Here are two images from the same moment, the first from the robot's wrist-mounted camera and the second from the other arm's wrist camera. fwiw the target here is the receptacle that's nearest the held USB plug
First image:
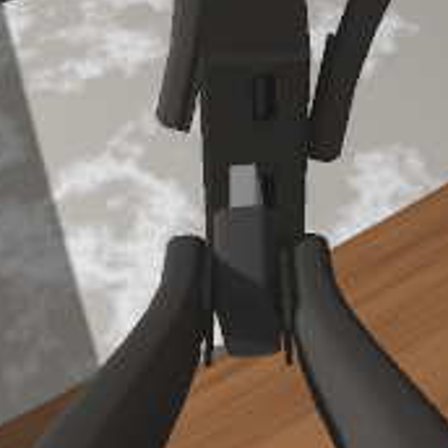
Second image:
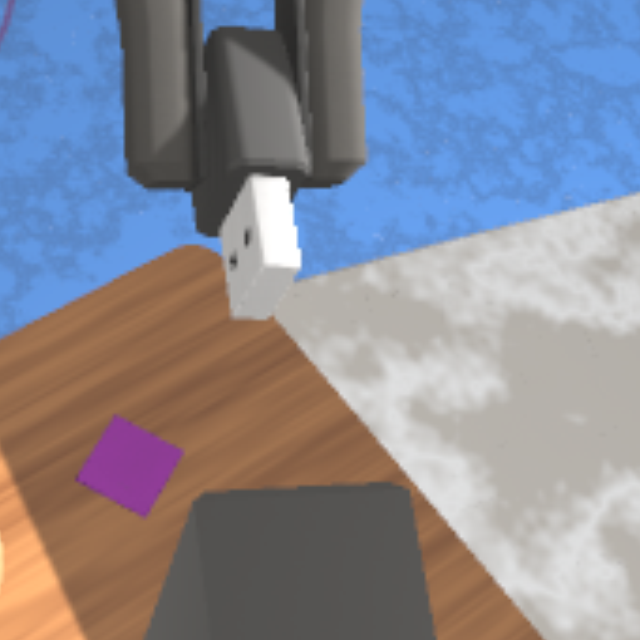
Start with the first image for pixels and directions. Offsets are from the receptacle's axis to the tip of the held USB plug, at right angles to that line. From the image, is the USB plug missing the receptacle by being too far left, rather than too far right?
Yes
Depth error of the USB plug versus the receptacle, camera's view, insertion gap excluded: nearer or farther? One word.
nearer
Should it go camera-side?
No.
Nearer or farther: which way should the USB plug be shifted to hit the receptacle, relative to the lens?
Farther
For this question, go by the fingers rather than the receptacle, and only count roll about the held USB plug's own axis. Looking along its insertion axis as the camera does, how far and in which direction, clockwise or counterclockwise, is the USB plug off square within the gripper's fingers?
It's 7.7° counterclockwise off square in the fingers.
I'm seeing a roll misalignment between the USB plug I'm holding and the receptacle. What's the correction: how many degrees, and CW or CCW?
7.7° CW
